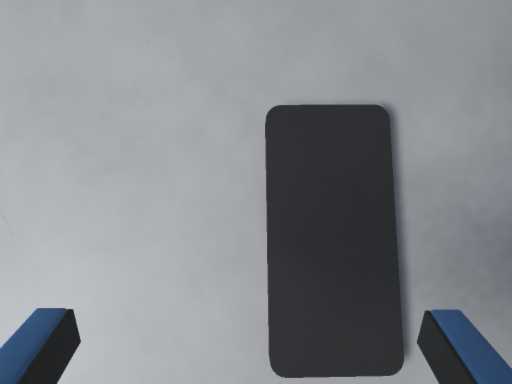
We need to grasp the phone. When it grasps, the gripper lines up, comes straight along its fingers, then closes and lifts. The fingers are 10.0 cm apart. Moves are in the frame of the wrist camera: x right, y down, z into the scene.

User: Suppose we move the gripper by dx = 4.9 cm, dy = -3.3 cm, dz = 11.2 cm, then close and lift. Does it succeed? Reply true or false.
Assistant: true

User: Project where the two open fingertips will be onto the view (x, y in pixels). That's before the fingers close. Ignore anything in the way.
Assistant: (252, 201) and (415, 203)
